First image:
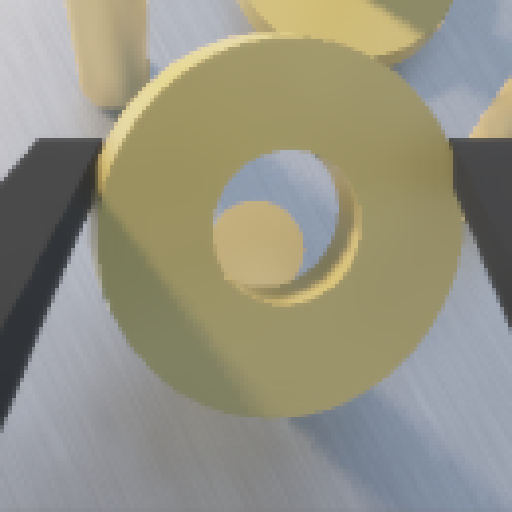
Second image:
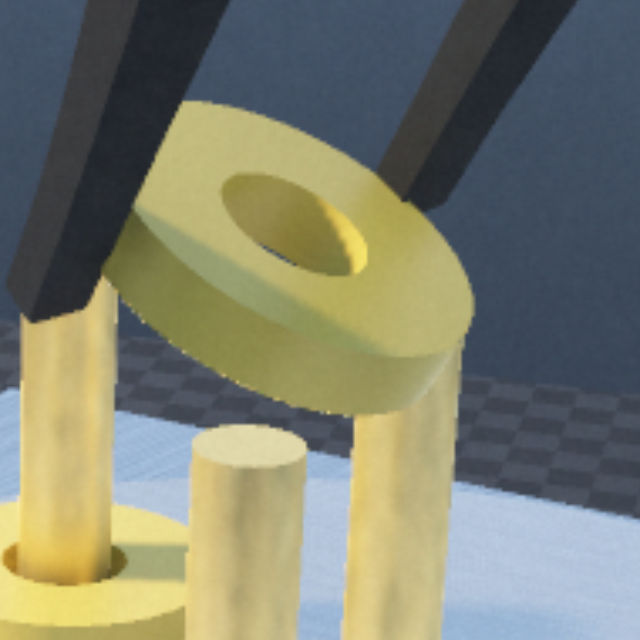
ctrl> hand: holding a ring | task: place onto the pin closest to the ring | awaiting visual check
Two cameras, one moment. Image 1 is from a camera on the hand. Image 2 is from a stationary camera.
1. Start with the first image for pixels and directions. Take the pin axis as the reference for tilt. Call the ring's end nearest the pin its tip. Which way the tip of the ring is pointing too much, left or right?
It points too much to the left.
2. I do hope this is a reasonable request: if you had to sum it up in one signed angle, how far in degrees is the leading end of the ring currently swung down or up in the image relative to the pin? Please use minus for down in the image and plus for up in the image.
+24°
